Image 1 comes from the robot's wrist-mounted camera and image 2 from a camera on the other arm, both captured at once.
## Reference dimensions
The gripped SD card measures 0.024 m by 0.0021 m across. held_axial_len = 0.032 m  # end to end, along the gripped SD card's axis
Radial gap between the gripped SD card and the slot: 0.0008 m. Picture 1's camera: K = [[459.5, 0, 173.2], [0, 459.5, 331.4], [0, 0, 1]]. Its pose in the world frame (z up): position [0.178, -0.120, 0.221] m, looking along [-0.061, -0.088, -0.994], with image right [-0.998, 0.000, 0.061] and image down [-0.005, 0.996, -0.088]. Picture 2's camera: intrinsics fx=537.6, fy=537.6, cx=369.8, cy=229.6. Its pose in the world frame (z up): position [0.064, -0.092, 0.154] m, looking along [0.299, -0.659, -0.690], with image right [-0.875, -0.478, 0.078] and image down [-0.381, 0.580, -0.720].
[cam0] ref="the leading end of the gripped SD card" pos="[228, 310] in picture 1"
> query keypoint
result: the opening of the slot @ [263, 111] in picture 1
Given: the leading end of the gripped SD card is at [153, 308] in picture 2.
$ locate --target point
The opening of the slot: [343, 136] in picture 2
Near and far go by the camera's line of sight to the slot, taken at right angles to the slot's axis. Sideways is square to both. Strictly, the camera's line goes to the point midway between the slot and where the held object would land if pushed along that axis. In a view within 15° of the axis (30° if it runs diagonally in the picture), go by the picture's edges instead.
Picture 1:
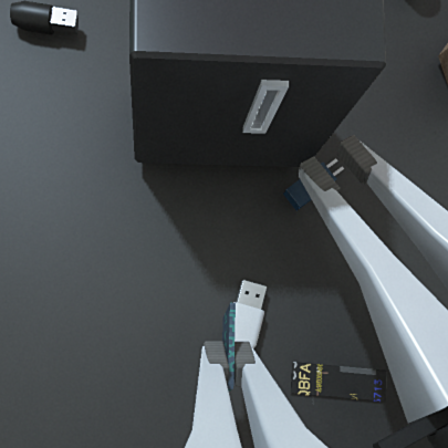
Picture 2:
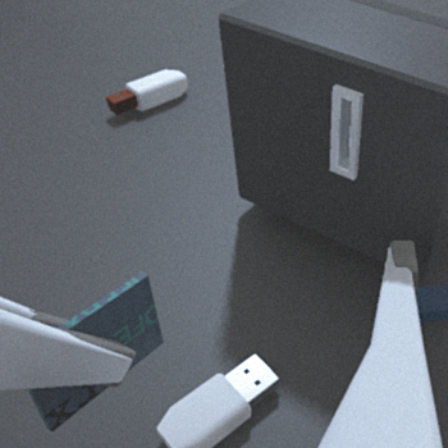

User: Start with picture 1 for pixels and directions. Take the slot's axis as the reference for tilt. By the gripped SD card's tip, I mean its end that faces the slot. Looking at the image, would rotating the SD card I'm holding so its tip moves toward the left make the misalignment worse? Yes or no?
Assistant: No
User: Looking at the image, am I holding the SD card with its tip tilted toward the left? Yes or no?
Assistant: No
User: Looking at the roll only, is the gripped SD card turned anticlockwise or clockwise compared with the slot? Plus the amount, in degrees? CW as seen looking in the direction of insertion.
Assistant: Anticlockwise, 4 deg
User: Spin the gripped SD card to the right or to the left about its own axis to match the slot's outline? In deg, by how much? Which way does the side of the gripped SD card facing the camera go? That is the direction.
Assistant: Right, 4 deg
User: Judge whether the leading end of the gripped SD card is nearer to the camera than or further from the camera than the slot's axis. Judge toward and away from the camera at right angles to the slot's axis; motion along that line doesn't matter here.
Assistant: Further
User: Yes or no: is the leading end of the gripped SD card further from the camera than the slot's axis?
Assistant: Yes
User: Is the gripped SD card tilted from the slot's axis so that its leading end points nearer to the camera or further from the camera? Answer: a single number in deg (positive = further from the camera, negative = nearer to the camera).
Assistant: 6
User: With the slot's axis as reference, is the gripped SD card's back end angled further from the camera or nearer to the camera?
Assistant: Nearer
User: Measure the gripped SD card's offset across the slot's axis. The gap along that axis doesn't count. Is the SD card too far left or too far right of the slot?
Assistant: left
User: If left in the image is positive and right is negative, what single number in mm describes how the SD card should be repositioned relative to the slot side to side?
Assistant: -14.4 mm
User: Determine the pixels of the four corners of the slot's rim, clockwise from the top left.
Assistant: [267, 90], [278, 91], [260, 129], [251, 129]
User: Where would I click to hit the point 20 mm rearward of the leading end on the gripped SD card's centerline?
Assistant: [227, 360]
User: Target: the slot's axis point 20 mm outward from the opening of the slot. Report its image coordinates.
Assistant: [264, 162]
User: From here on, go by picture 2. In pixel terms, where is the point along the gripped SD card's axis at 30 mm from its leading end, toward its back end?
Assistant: [41, 391]
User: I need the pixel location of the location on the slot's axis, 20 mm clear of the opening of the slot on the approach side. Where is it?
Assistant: [308, 168]
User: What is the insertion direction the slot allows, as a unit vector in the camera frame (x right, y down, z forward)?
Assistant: [0.48, -0.58, 0.66]
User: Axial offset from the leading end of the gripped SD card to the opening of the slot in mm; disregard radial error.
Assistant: 73.8 mm
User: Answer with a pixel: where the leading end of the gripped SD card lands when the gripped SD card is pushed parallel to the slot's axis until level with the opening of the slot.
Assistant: [313, 163]
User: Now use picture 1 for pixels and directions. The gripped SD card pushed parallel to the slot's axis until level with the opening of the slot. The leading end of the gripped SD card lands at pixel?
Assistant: [227, 132]
